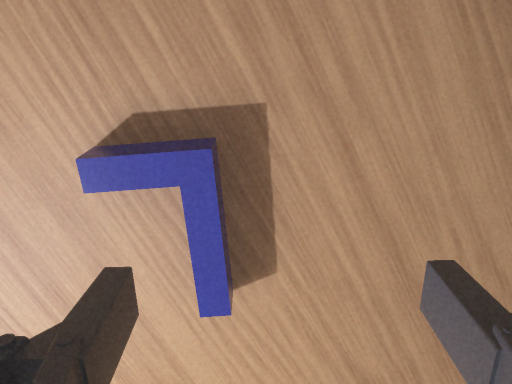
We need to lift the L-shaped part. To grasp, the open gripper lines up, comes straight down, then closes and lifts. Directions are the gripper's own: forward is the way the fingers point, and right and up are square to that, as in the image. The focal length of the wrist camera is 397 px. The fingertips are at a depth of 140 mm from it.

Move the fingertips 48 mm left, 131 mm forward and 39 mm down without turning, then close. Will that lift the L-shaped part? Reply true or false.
false

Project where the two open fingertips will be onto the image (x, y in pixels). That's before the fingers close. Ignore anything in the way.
(125, 229) and (271, 226)
